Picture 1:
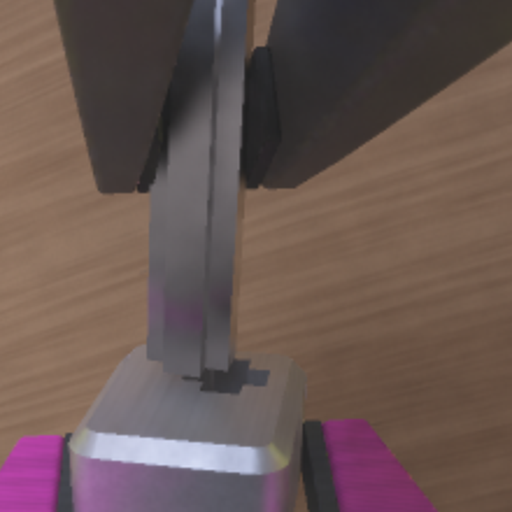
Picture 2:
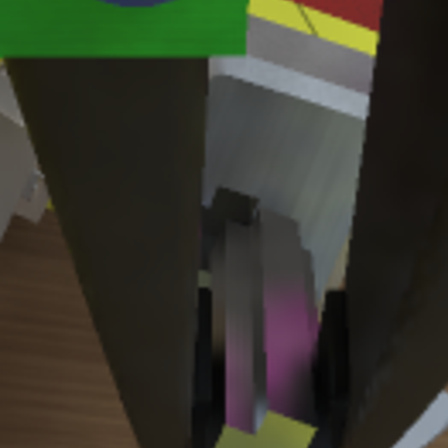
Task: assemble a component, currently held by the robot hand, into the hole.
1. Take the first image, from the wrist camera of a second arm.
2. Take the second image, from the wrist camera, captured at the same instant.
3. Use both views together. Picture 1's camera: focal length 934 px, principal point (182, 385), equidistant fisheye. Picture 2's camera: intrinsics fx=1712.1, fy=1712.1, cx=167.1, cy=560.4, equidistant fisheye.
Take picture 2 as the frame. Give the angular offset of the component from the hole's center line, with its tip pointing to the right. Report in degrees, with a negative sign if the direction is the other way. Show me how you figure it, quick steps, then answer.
Tip at (260, 252)
30 mm back along its center line: (266, 394)
If it were straight, that would be at (276, 403)
The difference has a component of 9.6 px to the left
At about 11.28 px/mm, that's 9.6 / 11.28 = 0.9 mm
Its back end leans asin(0.9 / 30) = 2° that way, so its tip points to the right
=> 2

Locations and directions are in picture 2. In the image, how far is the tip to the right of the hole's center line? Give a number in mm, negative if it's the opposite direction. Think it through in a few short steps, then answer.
Tip at (260, 252), hole at (222, 232)
Gap along the axis ≈ 1.8 mm
Pushed straight in, it lands at (260, 244)
Its miss has a component of 36.0 px to the right
Scale that way ≈ 9.58 px/mm
Offset = 36.0 / 9.58 = 3.8 mm
=> 3.8

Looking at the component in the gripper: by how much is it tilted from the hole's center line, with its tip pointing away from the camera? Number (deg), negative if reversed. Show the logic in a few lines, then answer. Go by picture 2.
If it were straight, the component would be seen about 27° from end-on
It's seen about 25° from end-on
Its back end leans 27 - 25 = 2° nearer to the camera, so its tip points further from the camera
=> 2

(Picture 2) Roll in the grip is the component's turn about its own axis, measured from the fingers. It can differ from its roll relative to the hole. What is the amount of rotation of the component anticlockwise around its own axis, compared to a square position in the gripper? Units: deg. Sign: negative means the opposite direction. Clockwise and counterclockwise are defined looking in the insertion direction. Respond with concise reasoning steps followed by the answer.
Across its tip, its midline runs from (218, 236) to (303, 268)
Square in the fingers, that would run from (214, 251) to (307, 253)
So it's rolled about 22° clockwise
=> -22

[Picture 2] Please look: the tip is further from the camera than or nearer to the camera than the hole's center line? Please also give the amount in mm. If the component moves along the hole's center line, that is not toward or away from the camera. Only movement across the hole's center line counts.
Further, 1.8 mm

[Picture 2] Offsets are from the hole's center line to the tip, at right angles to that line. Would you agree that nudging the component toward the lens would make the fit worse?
No
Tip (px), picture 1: (191, 357)
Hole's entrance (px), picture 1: (226, 375)
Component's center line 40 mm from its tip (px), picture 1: (205, 7)
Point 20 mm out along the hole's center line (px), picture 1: (228, 207)
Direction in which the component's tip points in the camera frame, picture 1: [-0.03, 0.89, 0.45]
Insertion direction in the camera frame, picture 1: [0.00, 0.91, 0.42]
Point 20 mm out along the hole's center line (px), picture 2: (228, 325)
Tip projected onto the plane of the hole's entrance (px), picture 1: (191, 372)

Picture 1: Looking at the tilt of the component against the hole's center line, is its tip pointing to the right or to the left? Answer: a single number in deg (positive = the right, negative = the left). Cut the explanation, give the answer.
-2

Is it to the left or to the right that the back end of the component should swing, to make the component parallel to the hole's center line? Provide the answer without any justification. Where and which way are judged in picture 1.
Left
